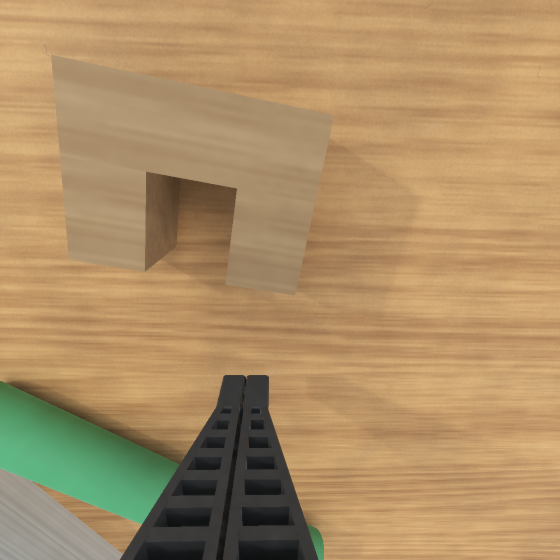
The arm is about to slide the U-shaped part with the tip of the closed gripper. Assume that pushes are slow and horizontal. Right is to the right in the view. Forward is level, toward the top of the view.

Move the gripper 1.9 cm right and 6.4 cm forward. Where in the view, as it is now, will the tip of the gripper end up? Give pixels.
(294, 231)

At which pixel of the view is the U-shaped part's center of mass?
(204, 180)

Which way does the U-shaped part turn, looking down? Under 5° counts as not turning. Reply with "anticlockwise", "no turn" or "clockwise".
anticlockwise
